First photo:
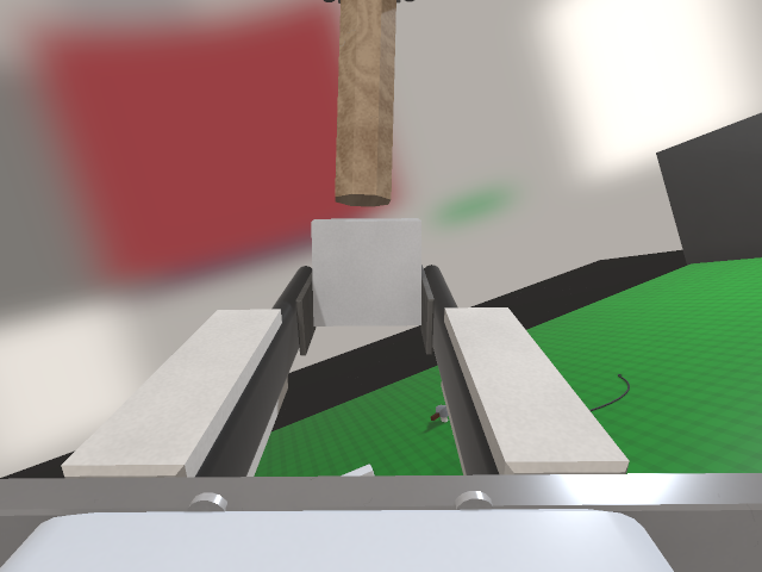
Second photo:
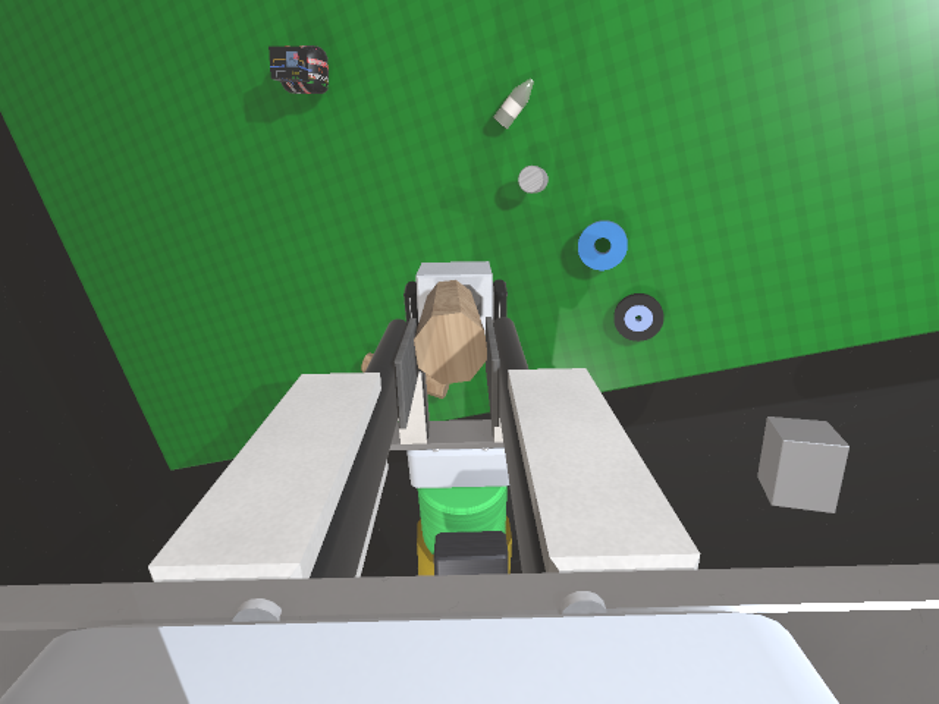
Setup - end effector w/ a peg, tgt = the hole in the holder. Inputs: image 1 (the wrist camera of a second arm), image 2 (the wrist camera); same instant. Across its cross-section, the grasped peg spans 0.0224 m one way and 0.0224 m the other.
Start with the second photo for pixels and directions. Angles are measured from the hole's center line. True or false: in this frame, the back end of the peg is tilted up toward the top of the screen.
True

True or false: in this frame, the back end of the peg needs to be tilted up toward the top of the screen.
False

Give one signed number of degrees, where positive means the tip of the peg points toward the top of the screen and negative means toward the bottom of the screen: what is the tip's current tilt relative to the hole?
-5.9

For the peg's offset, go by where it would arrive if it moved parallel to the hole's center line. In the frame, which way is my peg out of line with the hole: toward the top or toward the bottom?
top

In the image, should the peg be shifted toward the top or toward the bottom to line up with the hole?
Toward the bottom

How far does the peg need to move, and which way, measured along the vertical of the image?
4.5 mm toward the bottom

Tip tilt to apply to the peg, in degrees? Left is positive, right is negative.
-1.9°

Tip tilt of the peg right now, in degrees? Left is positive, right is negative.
+1.9°

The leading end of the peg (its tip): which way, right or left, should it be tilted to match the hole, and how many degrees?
Right, 1.9°

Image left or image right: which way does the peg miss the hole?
Image left

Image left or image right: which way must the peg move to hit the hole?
Image right
